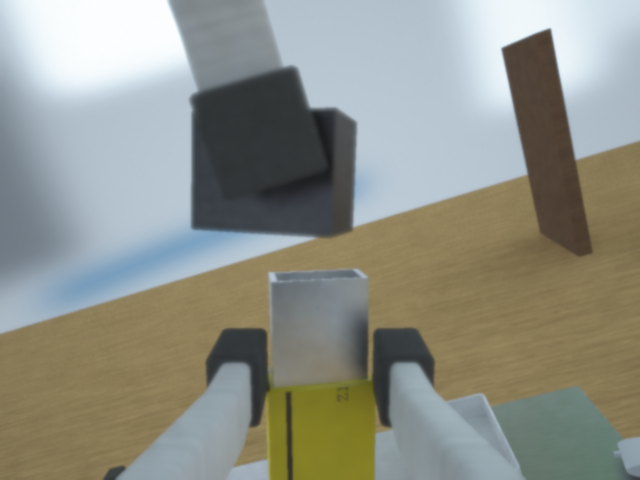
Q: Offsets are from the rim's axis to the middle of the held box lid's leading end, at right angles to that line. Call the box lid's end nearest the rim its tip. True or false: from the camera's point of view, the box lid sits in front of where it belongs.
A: True
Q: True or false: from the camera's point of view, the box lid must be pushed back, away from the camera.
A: True
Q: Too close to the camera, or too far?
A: Too close.
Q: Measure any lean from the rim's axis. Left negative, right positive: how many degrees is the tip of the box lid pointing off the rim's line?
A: -3°
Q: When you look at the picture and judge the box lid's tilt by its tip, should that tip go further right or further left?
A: The tip should go further right.
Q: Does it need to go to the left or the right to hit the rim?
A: right
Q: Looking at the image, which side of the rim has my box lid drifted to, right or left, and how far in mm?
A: Left, 8.6 mm
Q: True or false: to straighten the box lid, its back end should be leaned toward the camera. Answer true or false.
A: true
